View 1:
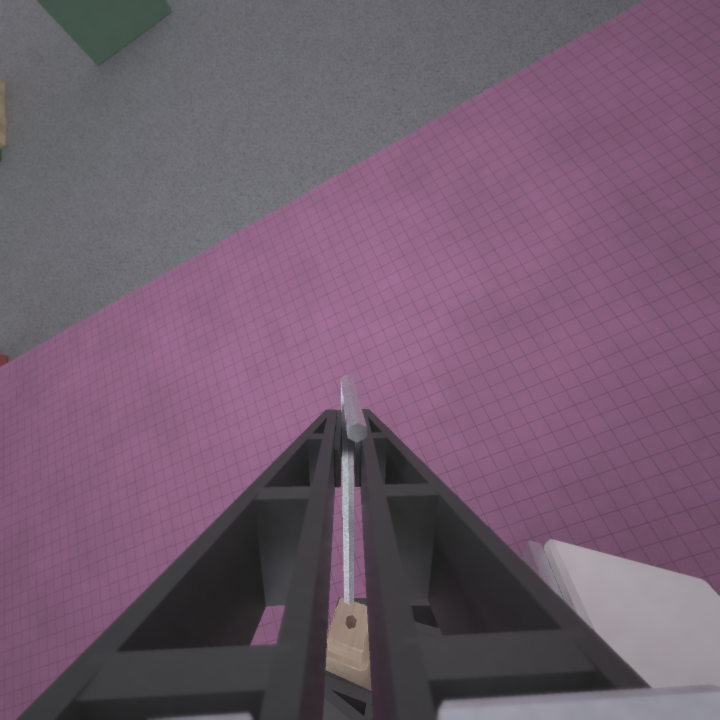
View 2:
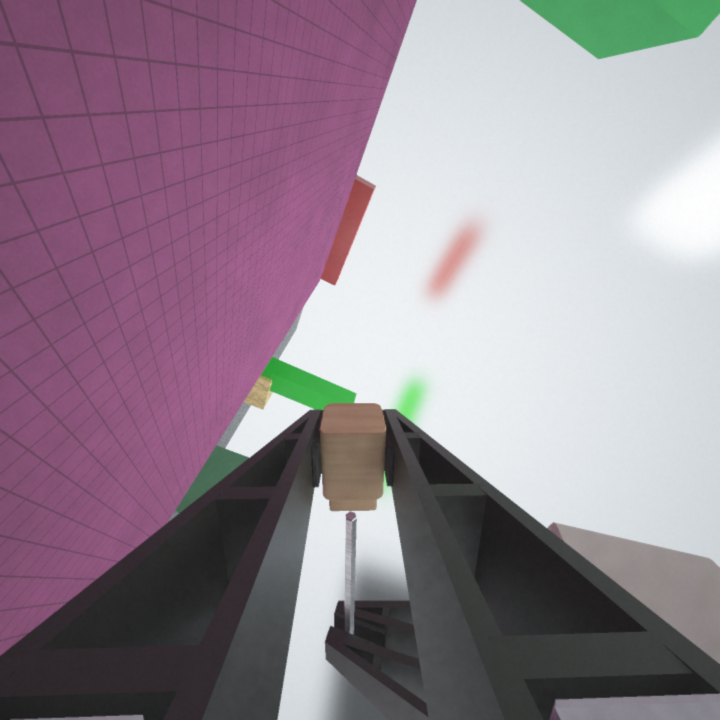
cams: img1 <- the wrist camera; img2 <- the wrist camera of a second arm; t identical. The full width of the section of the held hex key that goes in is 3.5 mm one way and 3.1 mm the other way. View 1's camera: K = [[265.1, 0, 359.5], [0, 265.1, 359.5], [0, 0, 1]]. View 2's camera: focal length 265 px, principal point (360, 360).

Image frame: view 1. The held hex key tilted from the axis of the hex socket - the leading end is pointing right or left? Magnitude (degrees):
0 degrees
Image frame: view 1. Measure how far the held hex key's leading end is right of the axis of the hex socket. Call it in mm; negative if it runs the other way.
-0.6
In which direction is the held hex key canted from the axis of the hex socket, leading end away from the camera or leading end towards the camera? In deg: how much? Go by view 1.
Towards, 1 degree
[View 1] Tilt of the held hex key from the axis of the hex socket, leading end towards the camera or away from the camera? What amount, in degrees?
Towards, 1 degree
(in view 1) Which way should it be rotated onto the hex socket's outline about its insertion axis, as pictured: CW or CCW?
CW
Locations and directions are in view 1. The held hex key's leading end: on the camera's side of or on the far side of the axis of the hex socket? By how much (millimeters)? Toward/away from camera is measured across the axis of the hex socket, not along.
Far side, 0.8 mm
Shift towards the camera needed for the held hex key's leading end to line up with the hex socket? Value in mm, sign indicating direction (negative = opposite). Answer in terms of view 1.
0.8
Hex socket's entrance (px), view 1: (350, 621)
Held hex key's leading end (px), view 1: (348, 599)
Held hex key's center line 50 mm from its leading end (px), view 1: (347, 457)
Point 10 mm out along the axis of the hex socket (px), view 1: (350, 598)
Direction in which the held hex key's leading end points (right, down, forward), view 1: [0.00, 0.97, 0.24]
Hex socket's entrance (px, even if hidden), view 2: (353, 494)
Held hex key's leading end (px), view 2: (351, 515)
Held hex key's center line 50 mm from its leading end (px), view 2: (349, 624)
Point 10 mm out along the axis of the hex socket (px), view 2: (353, 521)
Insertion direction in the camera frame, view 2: [0.01, -0.95, -0.31]
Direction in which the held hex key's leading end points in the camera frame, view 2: [0.02, -0.95, -0.32]
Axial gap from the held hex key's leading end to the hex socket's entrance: 8.7 mm
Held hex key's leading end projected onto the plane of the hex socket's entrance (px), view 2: (351, 491)
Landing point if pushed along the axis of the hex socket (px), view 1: (348, 618)
